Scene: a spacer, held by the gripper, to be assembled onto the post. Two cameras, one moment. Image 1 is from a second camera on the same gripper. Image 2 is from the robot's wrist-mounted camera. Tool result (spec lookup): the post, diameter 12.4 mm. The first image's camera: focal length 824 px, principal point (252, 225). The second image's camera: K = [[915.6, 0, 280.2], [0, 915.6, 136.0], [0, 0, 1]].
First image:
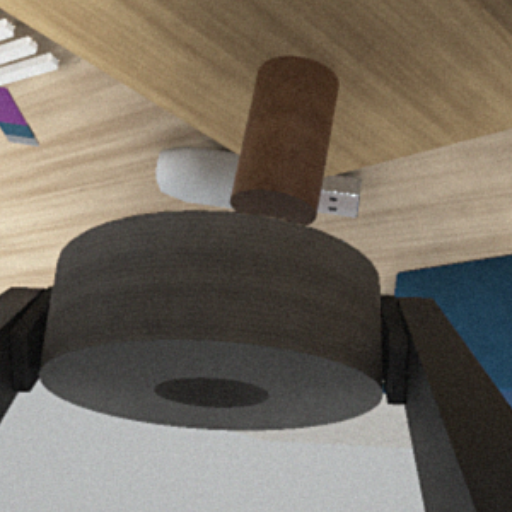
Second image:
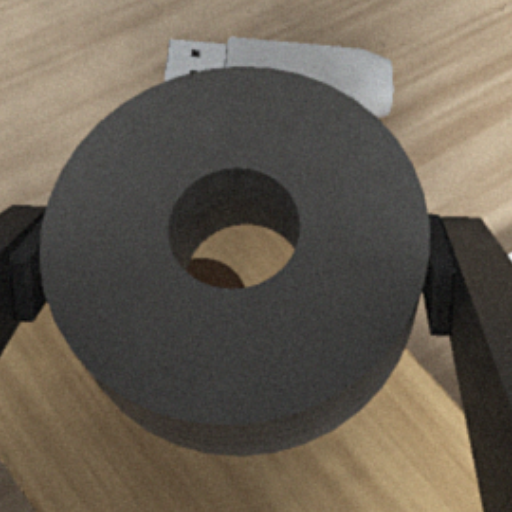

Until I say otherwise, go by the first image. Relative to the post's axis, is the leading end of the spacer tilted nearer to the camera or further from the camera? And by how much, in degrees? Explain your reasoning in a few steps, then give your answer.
If it were straight, the spacer would be seen about 72° from end-on
It's seen about 68° from end-on
Its rear end leans 72 - 68 = 4° nearer to the camera, so its leading end points further from the camera
=> further, 4 degrees

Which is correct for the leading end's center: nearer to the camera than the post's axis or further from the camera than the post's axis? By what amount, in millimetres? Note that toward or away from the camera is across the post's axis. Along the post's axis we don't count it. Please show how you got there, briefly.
The first image: leading end at (219, 281), post at (273, 209)
The second image: leading end at (244, 278), post at (201, 299)
Let g be the gap along the axis, d the offset away from the first image's camera, and s the offset to the right in the first image
s ≈ -5.2 mm
In the first image it looks 10.8 mm out along the axis: 0.92 g + 0.4 d + 0.01 s = 10.8
In the second image it looks 2.9 mm out along the axis: 0.4 g + 0.91 d + 0.13 s = 2.9
Solving: g = 12.5 mm, d = -1.6 mm
=> nearer, 1.6 mm

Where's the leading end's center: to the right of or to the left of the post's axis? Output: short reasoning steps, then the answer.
Leading end at (219, 281), post at (273, 209)
Gap along the axis ≈ 12.4 mm
Pushed straight on, it lands at (237, 197)
Its miss has a component of 37.5 px to the left
Scale that way ≈ 7.19 px/mm
Offset = 37.5 / 7.19 = 5.2 mm
=> left

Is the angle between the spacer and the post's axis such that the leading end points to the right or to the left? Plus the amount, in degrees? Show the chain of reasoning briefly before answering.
Leading end at (219, 281)
10 mm back along its center line: (214, 354)
If it were straight, that would be at (203, 354)
The difference has a component of 10.5 px to the right
At about 7.83 px/mm, that's 10.5 / 7.83 = 1.3 mm
Its rear end leans asin(1.3 / 10) = 7° that way, so its leading end points to the left
=> left, 7 degrees
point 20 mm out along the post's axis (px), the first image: (246, 347)
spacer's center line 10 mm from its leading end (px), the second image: (237, 245)
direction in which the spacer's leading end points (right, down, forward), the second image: [0.04, 0.51, 0.86]
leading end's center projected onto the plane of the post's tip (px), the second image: (237, 317)

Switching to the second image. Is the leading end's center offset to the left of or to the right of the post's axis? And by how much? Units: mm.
right, 5.1 mm

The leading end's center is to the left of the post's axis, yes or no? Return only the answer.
no
